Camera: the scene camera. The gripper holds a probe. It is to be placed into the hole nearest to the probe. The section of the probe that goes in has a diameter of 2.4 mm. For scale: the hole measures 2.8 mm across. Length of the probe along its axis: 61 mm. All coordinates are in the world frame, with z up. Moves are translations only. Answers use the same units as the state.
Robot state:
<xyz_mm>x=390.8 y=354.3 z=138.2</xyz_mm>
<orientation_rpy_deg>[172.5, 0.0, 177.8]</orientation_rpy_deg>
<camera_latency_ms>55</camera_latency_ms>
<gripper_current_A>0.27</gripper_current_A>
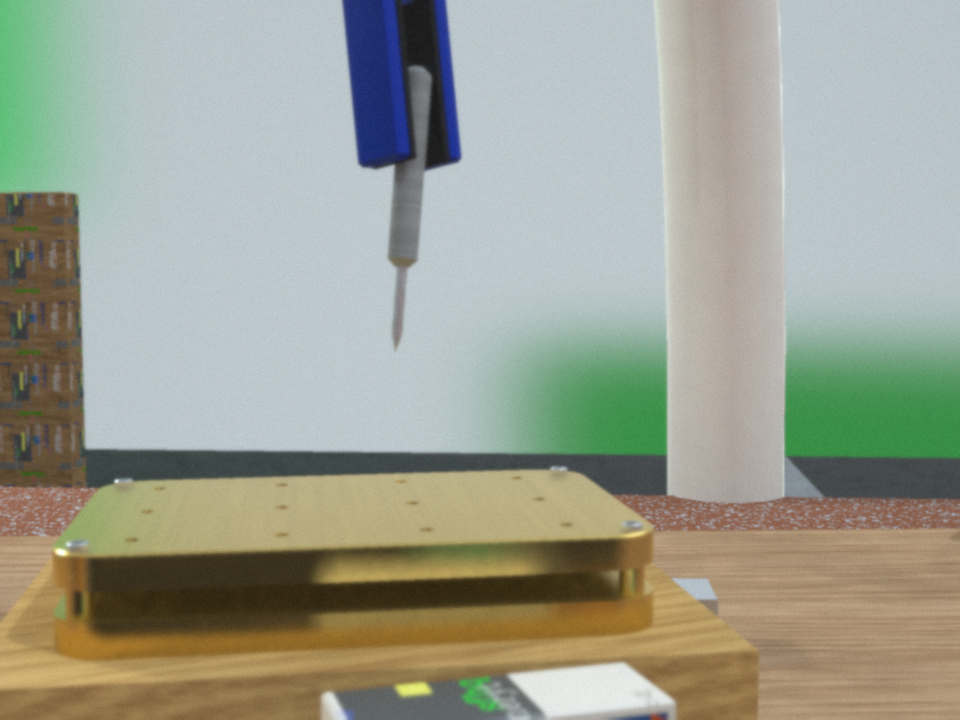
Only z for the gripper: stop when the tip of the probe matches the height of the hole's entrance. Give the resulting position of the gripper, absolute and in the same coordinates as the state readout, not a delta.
x=390.8 y=354.3 z=105.1
